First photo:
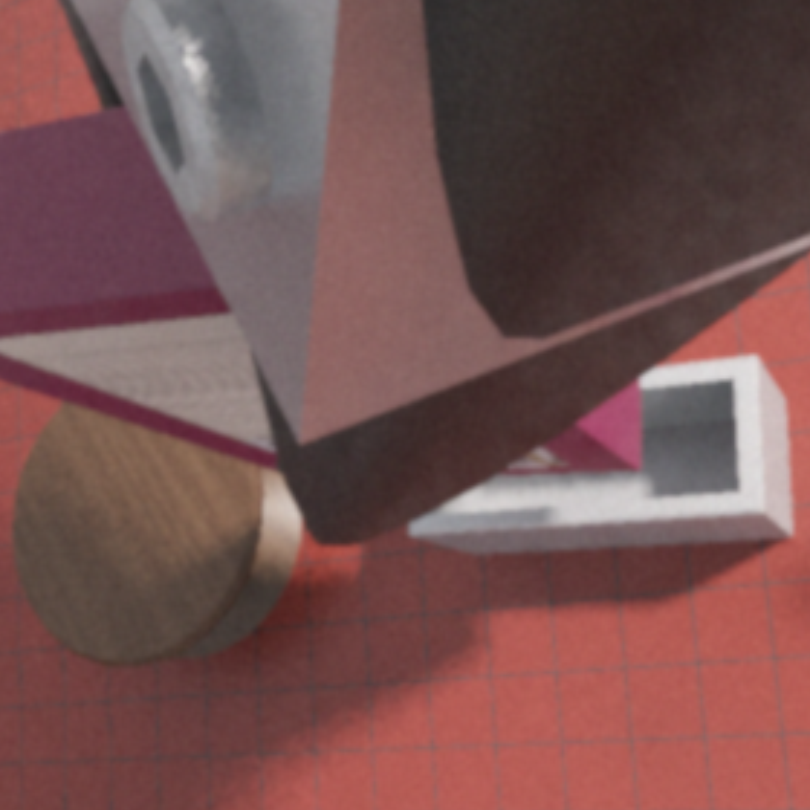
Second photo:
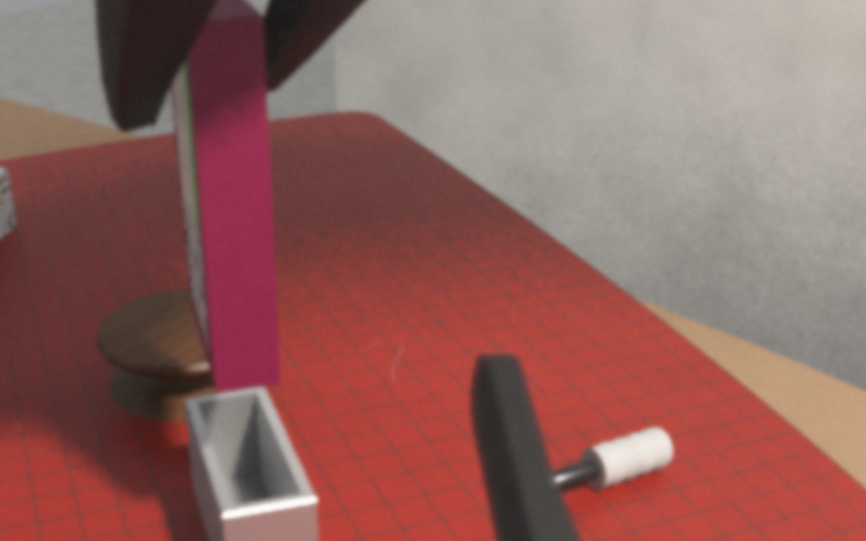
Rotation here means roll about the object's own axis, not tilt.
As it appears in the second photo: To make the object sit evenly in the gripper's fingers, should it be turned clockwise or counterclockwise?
Counterclockwise
